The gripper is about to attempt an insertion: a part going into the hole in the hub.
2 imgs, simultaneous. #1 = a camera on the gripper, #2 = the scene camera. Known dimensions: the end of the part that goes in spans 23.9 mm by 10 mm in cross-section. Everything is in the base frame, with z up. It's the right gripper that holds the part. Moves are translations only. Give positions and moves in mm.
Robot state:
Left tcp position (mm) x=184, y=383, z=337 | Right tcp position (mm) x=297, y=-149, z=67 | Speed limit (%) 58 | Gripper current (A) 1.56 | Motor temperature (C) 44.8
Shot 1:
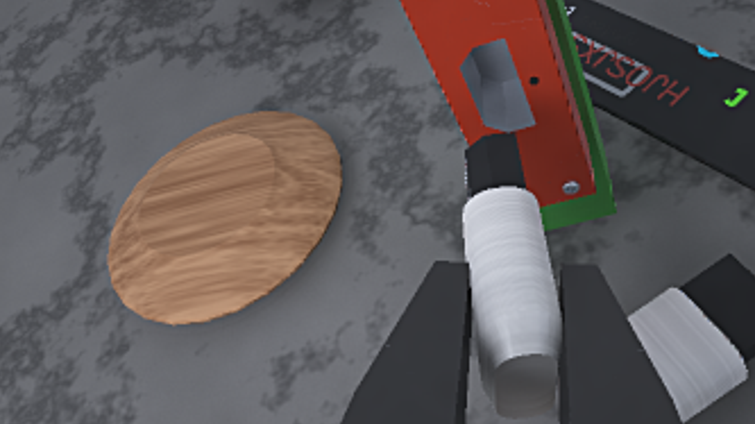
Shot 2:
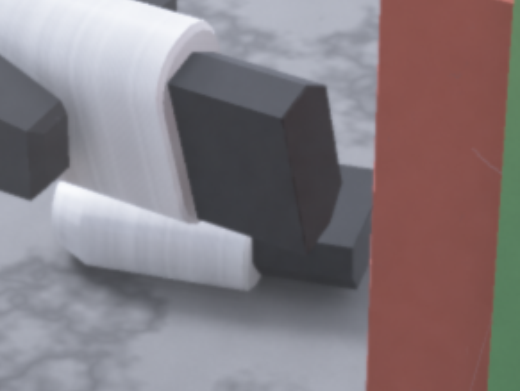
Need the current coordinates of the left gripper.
x=184, y=383, z=337
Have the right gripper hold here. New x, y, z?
x=297, y=-149, z=67
